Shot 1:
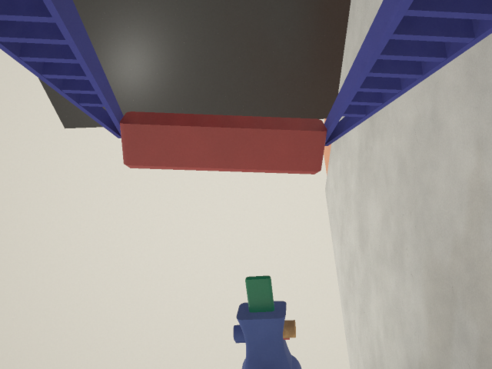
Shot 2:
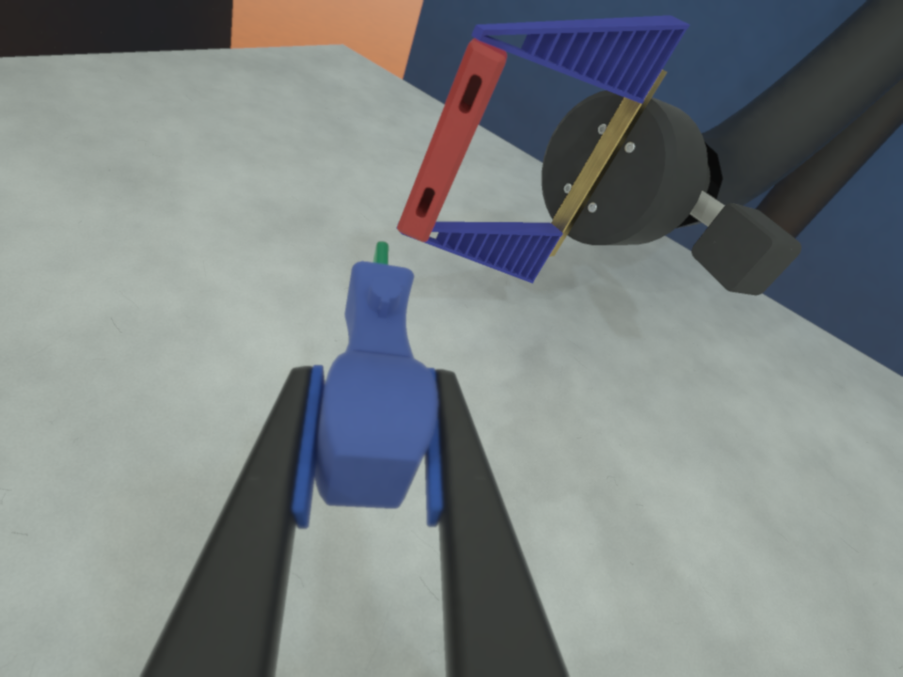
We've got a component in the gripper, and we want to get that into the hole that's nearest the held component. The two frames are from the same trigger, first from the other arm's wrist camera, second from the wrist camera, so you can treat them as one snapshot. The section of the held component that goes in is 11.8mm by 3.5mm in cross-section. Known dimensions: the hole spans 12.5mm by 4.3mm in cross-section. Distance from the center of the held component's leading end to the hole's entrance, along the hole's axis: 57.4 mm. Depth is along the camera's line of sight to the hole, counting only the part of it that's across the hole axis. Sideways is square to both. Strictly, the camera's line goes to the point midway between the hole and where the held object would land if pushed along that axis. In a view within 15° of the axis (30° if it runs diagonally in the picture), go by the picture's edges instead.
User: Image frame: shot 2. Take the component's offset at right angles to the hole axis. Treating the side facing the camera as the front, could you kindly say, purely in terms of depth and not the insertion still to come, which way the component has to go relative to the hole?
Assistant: Toward the back

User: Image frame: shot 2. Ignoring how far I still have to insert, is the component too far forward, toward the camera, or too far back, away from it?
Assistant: It's too far forward.

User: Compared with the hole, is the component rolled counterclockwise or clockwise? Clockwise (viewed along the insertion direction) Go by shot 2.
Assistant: Counterclockwise

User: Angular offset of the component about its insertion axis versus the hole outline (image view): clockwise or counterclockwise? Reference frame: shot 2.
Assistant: counterclockwise

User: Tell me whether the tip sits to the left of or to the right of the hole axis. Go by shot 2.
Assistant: Left

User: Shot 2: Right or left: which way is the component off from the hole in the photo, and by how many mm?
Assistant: Left, 5.1 mm

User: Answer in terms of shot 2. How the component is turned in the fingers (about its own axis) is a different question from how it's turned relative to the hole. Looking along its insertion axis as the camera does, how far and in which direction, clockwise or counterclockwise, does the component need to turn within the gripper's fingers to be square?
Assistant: It needs to turn 8° counterclockwise in the fingers.

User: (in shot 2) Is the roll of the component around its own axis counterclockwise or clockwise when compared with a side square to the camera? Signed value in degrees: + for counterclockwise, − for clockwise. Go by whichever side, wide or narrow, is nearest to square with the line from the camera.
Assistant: -7

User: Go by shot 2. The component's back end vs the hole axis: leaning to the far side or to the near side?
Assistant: Far side
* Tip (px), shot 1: (257, 277)
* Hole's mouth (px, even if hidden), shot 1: (275, 168)
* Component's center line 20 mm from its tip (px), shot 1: (262, 317)
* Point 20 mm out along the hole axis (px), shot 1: (271, 212)
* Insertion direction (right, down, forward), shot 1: [0.05, -0.89, -0.46]
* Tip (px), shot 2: (380, 256)
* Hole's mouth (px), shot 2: (425, 203)
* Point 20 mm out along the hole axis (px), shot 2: (415, 223)
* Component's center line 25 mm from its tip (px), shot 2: (377, 320)
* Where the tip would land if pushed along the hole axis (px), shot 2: (415, 190)
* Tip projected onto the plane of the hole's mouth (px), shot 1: (267, 162)

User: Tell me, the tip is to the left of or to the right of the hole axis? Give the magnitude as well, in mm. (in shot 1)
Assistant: 3.5 mm left

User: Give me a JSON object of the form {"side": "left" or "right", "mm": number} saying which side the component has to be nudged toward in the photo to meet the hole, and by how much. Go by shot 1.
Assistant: {"side": "right", "mm": 3.5}
